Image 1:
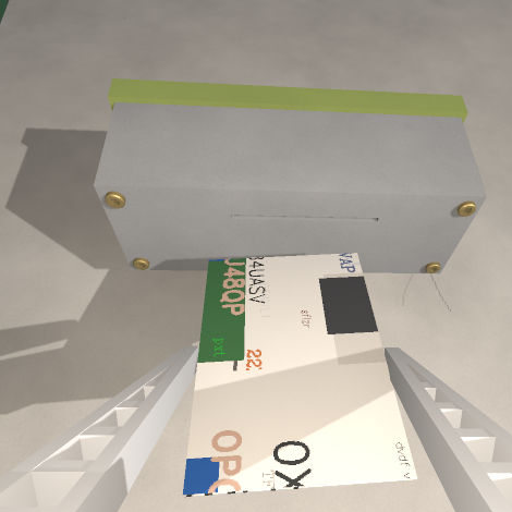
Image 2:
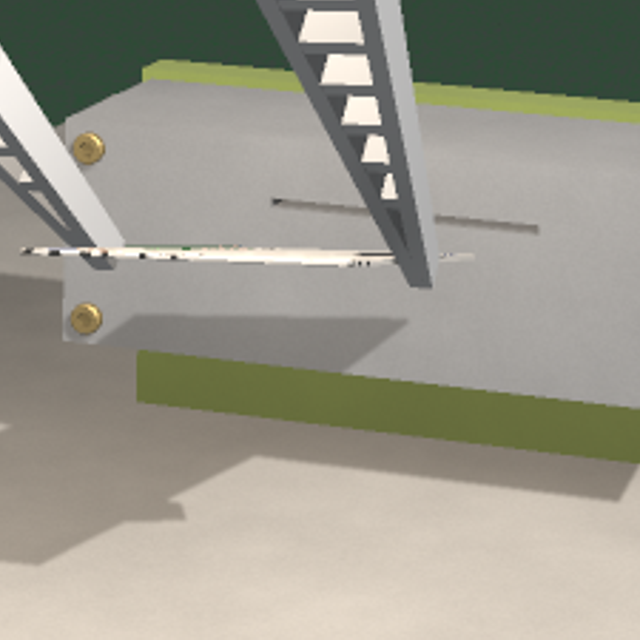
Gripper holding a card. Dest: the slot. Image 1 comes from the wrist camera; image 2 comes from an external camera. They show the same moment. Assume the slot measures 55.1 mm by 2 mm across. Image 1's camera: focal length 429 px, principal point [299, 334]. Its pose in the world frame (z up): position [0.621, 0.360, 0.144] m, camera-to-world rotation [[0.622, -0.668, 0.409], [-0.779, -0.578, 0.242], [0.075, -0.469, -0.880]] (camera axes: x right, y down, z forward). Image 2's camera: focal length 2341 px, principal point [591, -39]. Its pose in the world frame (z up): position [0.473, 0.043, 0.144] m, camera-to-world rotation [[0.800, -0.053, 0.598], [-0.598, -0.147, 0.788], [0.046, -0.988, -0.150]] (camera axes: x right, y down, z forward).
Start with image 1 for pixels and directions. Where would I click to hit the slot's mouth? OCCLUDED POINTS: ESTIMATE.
[305, 218]
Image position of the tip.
[283, 257]
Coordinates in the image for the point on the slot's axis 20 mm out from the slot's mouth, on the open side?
[308, 261]
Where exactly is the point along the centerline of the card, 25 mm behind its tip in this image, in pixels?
[287, 304]
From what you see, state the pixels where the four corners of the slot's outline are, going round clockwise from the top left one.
[231, 214], [377, 218], [376, 221], [232, 218]
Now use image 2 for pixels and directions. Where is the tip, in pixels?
[338, 252]
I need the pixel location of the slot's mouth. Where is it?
[403, 216]
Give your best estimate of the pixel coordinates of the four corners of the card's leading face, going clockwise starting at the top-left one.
[211, 245], [468, 255], [468, 259], [211, 250]
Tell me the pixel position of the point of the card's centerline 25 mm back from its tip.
[299, 253]
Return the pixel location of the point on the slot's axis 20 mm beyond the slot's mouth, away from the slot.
[373, 242]
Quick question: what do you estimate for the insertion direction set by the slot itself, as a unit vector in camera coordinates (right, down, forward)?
[0.21, -0.14, 0.97]
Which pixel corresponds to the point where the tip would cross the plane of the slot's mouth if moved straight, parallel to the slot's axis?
[362, 233]
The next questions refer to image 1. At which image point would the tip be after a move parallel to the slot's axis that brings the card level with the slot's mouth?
[282, 225]
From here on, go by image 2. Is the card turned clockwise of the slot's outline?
No.
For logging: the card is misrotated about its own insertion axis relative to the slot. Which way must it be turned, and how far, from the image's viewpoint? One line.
clockwise 4 degrees
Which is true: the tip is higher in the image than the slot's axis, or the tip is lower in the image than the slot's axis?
Lower
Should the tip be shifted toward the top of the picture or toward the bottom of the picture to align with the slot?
Up
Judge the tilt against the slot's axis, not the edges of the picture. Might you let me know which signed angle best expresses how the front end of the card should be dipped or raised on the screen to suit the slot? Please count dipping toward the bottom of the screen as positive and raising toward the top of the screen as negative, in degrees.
-14°
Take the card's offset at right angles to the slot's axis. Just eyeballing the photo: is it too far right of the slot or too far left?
It's too far left.
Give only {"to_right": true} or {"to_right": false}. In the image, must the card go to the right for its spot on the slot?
{"to_right": true}
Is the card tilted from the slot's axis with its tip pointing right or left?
Left
